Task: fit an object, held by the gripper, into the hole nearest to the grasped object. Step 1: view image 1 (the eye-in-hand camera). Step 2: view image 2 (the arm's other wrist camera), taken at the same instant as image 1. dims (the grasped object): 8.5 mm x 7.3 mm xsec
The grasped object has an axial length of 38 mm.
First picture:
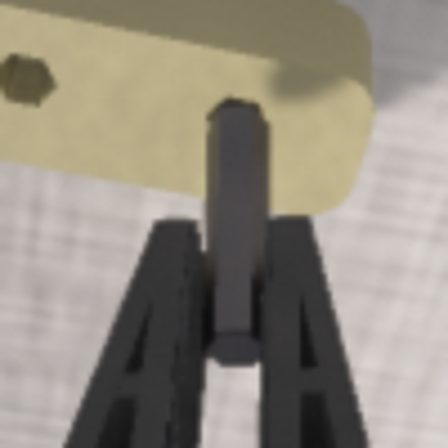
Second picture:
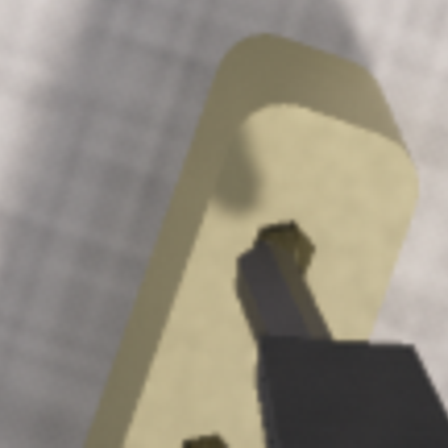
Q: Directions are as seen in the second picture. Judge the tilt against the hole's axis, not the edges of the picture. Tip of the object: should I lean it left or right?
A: Right.
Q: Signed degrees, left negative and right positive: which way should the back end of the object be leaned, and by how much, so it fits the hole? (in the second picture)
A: -9°
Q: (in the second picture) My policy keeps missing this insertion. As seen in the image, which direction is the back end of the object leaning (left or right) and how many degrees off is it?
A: Right, 9 degrees
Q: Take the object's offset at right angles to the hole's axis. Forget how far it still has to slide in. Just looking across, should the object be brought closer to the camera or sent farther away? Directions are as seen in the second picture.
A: farther away
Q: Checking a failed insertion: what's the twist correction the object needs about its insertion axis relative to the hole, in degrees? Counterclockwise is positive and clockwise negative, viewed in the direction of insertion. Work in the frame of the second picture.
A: -16°
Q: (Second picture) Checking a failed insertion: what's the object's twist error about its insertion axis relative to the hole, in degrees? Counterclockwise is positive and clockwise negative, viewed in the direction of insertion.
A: 16°
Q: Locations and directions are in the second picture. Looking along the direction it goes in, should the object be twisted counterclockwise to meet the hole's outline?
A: No.
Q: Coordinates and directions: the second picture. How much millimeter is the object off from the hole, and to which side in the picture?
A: 2.8 mm to the left
